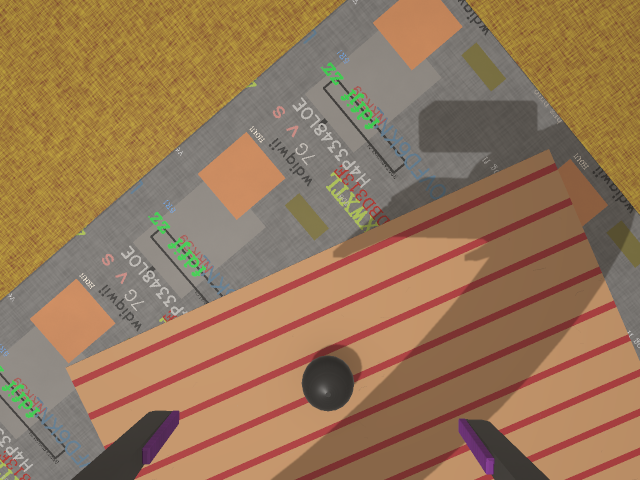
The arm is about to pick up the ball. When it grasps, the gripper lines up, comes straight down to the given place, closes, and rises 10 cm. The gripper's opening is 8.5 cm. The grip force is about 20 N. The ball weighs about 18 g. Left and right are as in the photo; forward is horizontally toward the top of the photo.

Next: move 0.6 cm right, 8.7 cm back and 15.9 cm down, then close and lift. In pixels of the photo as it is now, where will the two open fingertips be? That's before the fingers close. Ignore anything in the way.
(272, 420) and (386, 423)

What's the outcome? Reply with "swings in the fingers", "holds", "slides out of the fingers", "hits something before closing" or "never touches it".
never touches it

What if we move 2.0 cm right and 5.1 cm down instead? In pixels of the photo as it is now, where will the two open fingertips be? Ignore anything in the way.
(268, 357) and (460, 362)

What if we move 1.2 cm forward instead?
(179, 377) and (458, 385)

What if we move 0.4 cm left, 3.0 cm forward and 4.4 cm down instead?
(209, 291) and (410, 297)
